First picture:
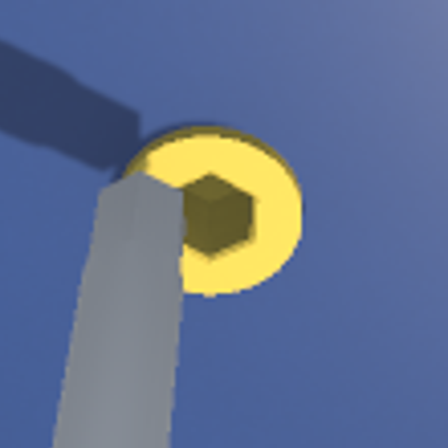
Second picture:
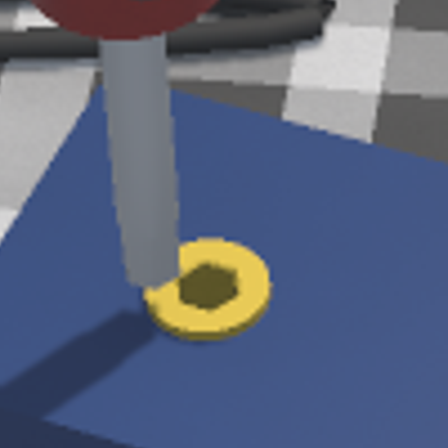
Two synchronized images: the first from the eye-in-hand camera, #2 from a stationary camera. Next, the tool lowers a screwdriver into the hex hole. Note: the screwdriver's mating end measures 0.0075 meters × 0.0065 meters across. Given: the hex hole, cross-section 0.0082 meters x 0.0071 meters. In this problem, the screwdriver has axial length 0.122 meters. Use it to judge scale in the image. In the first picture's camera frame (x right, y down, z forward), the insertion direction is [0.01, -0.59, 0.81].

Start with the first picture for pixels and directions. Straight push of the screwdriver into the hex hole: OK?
Not yet. Twist the screwdriver 2.5° clockwise, as seen from its back end. Move the screwdriver 5 mm right and 4 mm to the far side. Then push it straight in.
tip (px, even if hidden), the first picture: [143, 207]
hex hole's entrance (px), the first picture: [209, 218]
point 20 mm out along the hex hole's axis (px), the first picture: [201, 364]
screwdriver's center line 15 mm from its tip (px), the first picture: [127, 323]
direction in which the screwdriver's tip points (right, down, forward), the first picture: [0.03, -0.60, 0.80]
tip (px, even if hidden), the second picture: [152, 270]
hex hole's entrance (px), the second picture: [207, 285]
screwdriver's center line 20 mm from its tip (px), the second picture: [142, 157]
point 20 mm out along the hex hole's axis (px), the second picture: [197, 172]
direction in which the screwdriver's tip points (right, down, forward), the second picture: [-0.01, 0.63, 0.77]
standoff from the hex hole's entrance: 6 mm
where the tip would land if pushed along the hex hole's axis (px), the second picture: [155, 304]
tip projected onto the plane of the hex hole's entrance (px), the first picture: [147, 167]
